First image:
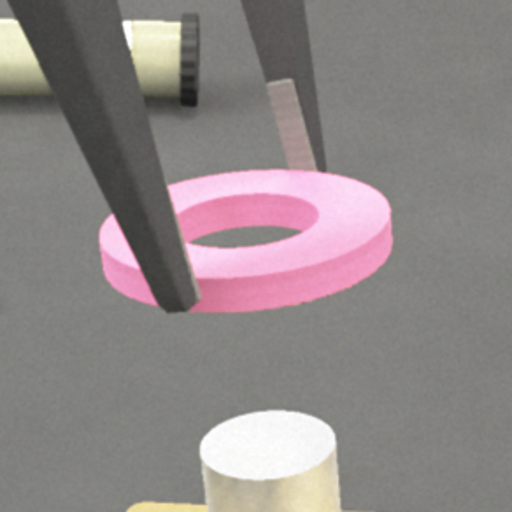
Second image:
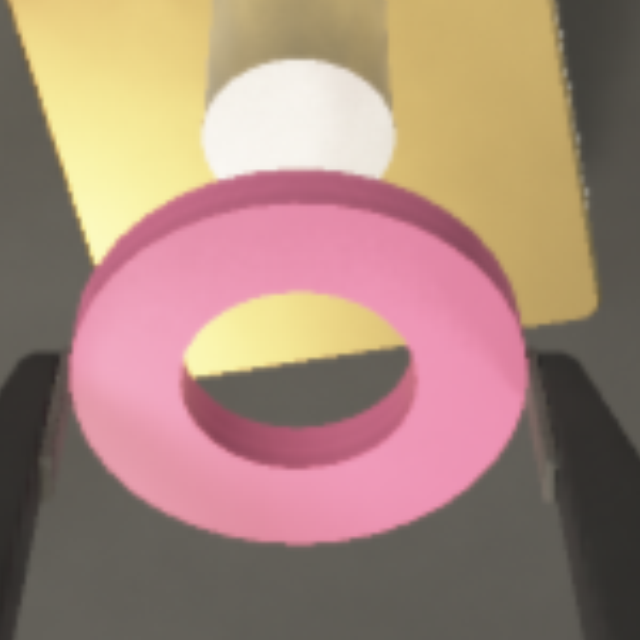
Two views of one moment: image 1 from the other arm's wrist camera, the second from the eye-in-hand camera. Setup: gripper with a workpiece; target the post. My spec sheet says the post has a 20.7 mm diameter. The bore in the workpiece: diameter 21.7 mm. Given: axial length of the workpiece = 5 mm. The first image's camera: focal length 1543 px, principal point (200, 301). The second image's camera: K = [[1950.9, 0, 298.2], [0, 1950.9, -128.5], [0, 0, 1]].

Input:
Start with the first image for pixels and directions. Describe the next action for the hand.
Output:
It's lined up and straight, so guide it straight on.
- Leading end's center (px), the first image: (247, 253)
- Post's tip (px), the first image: (267, 443)
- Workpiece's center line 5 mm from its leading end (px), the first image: (243, 221)
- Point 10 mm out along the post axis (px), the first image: (261, 386)
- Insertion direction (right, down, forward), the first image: [0.10, 0.91, 0.41]
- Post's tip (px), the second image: (298, 138)
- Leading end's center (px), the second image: (298, 343)
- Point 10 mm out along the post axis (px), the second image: (298, 197)
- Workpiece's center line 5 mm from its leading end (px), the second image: (298, 381)
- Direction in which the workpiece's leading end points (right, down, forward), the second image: [-0.01, -0.49, 0.87]
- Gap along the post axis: 32 mm
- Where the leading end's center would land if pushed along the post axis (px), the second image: (298, 136)
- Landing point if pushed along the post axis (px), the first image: (265, 443)
